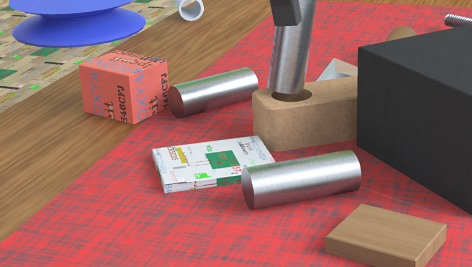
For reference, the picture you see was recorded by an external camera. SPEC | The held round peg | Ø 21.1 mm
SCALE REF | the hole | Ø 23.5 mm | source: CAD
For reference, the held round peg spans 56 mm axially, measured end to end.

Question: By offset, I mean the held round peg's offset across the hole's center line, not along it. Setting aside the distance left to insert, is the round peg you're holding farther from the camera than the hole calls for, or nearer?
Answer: Farther
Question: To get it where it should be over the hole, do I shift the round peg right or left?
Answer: right
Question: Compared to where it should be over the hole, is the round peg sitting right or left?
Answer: left
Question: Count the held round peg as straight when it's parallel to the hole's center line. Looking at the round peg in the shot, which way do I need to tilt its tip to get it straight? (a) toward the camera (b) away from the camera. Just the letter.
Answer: b
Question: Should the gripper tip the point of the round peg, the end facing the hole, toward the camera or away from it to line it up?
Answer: Away from it
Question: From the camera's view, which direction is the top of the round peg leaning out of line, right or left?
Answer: Right
